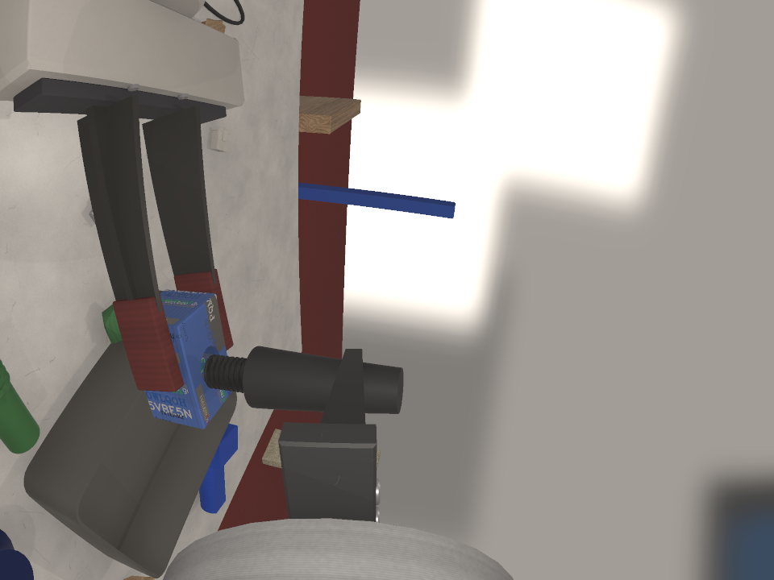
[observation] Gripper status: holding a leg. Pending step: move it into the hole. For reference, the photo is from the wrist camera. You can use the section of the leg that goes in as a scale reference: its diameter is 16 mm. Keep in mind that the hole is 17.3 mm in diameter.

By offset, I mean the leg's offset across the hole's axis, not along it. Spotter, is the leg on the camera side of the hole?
No

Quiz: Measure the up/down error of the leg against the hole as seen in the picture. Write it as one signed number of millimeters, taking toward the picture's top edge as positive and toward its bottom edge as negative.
-2.9 mm

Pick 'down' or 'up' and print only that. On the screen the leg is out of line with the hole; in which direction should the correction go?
up
